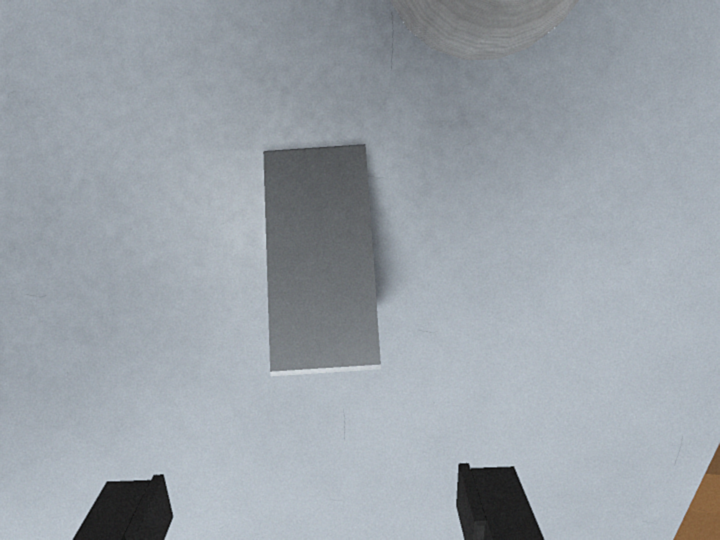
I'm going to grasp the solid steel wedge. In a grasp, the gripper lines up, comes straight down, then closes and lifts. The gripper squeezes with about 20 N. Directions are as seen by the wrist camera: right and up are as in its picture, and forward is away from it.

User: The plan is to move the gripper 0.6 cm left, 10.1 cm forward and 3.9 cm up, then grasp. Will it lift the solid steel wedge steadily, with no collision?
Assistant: Yes

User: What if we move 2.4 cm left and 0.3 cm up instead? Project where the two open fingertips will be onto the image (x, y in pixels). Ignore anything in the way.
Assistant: (50, 479) and (337, 468)

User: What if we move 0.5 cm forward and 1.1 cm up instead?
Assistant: (179, 428) and (451, 418)
